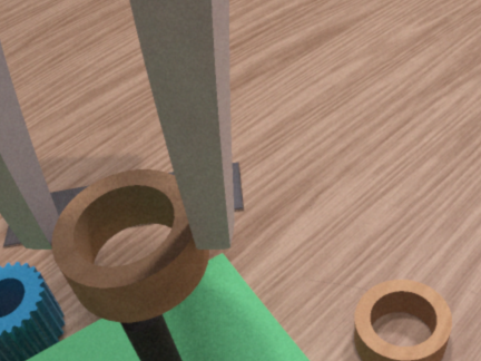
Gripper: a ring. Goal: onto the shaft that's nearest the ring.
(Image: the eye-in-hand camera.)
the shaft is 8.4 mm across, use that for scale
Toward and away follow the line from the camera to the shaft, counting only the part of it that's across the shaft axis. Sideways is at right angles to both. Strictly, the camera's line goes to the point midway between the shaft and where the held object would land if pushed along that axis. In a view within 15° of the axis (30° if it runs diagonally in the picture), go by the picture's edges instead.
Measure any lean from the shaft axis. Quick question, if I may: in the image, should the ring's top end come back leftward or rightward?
It should come back 2° rightward.

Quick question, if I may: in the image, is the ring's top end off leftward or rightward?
It is off 2° leftward.

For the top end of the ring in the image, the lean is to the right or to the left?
left

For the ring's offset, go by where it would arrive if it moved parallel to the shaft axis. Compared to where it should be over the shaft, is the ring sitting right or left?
right

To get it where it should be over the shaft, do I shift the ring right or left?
left
